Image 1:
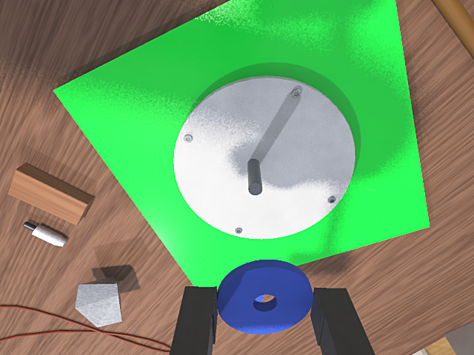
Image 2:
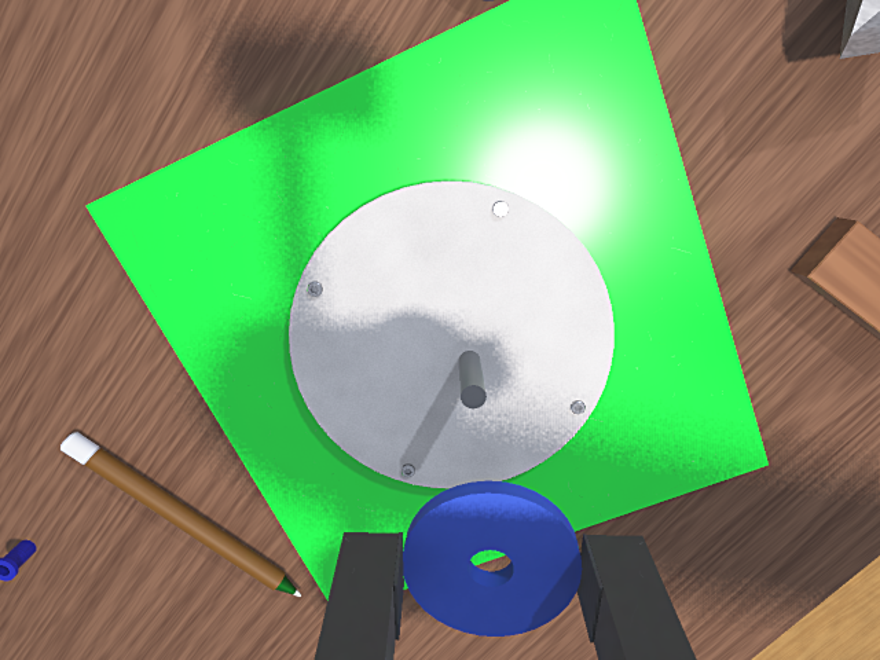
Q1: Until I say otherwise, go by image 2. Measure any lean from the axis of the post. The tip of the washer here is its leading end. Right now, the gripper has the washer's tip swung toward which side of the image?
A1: Right
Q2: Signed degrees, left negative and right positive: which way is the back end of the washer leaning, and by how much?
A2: -4°
